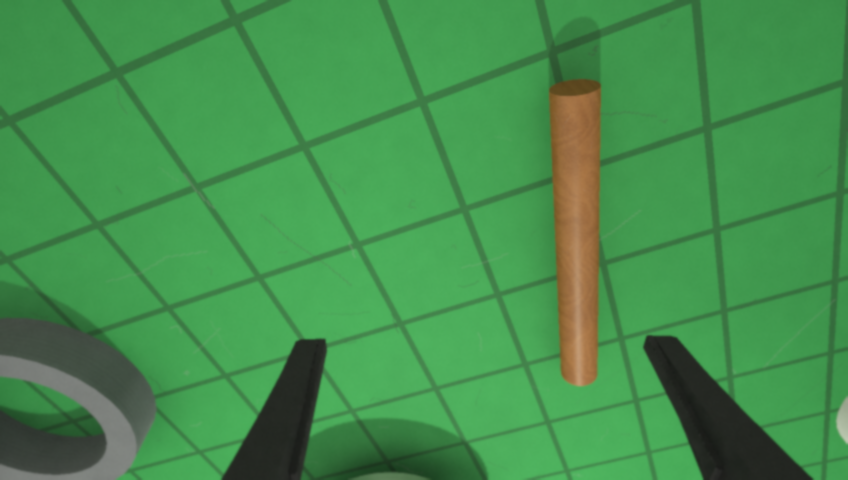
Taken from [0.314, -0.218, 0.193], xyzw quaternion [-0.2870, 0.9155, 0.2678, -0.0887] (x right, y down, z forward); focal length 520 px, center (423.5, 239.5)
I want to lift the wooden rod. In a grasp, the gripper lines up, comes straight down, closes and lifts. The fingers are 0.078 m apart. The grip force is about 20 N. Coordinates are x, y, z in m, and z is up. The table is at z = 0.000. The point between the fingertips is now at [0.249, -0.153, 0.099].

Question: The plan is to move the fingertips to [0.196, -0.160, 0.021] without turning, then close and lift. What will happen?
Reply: The fingers miss it, and close on air.
